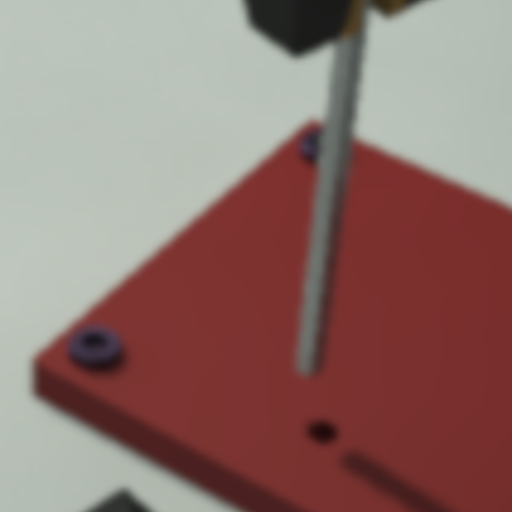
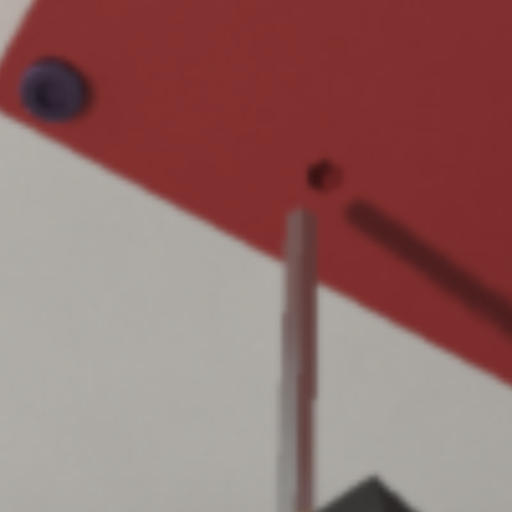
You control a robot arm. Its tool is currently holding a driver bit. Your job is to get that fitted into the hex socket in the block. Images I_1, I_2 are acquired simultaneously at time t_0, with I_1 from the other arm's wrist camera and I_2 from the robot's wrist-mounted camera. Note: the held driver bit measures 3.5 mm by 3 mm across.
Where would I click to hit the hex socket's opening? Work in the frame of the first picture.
[322, 432]
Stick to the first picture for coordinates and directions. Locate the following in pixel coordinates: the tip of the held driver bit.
[309, 367]
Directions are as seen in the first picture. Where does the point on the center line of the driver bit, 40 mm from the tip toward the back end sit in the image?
[345, 75]
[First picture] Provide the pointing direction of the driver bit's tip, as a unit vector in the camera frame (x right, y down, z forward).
[0.04, 0.71, 0.70]
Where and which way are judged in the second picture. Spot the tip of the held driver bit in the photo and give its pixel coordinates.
[301, 222]
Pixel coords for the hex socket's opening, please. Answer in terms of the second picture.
[324, 176]
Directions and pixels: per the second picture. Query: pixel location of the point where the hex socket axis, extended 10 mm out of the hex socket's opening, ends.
[325, 227]
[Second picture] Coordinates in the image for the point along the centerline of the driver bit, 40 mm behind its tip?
[296, 494]
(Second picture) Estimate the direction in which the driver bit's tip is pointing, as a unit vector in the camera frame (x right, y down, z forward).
[0.04, -0.61, 0.79]
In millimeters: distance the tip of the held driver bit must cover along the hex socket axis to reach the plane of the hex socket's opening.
9.6 mm
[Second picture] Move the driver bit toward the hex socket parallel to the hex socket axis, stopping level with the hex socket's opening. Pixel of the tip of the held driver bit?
[302, 173]
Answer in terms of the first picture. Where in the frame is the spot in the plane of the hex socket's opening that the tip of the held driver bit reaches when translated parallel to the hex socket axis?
[301, 428]
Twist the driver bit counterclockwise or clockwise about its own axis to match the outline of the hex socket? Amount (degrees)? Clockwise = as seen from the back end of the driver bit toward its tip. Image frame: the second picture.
Unclear from this view: probably between 34° clockwise and 7° counterclockwise. I'd look again from closer, or from another side.
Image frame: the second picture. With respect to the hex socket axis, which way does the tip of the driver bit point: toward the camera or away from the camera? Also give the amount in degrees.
Toward, 1°
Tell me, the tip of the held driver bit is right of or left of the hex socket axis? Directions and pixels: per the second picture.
Left
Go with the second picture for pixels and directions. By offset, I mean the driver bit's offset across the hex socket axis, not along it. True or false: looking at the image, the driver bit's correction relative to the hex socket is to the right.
True
